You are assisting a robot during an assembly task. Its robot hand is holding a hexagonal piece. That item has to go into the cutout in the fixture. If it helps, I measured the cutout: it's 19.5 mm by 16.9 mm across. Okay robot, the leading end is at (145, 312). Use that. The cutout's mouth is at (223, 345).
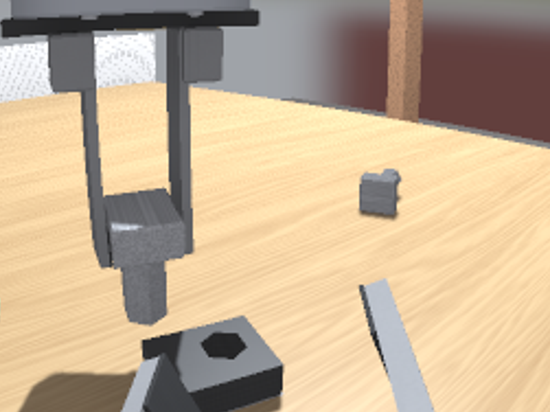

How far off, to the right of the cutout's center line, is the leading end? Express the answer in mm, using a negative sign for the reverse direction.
-31.6
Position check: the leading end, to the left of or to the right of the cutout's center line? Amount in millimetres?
31.6 mm left
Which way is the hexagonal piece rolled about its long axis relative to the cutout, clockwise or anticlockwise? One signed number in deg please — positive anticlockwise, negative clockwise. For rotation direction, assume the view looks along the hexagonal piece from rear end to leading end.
-3
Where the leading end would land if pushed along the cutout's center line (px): (146, 321)
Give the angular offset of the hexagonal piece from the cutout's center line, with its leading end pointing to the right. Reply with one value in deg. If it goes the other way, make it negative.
-2
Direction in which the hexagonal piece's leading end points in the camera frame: [-0.11, 0.86, 0.49]
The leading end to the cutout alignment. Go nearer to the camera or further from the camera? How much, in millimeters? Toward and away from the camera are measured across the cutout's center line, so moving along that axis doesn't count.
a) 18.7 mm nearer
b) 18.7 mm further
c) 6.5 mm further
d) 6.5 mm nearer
a
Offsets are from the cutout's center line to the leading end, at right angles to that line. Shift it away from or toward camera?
Toward
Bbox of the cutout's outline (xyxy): [200, 332, 246, 359]
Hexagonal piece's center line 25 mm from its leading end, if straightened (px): (141, 262)
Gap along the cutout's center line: 4.7 mm
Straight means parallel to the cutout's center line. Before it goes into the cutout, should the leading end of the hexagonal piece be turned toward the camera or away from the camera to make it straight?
toward
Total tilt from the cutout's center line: 8°
